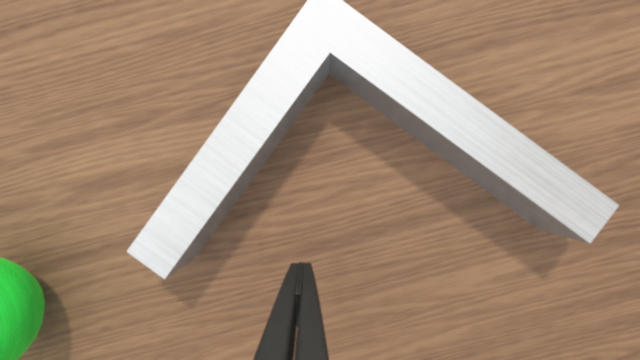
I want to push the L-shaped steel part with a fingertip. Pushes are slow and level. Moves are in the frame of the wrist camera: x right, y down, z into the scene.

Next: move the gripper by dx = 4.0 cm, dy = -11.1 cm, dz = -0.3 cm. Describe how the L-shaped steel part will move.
It slides along with almost no turn.

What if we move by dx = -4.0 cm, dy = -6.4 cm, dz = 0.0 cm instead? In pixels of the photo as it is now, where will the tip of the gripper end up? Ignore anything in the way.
(216, 139)

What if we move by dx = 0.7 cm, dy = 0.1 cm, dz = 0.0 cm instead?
(315, 279)

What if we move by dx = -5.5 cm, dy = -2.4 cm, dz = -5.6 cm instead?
(101, 253)

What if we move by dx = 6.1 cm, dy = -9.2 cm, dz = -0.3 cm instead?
(434, 77)

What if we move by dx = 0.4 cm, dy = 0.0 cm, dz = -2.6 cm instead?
(308, 297)
